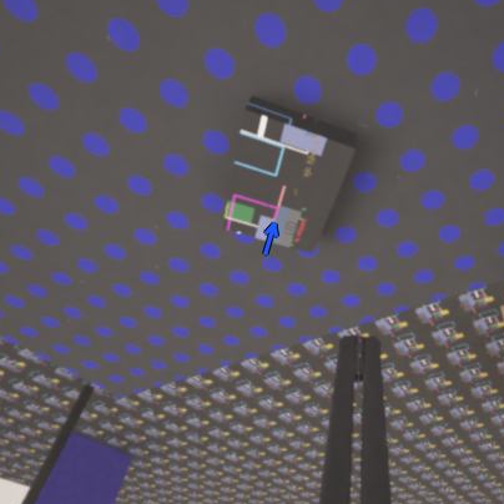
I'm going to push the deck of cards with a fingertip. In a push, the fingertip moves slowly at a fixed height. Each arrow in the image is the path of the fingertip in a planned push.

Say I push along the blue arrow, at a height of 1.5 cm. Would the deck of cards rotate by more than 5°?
No
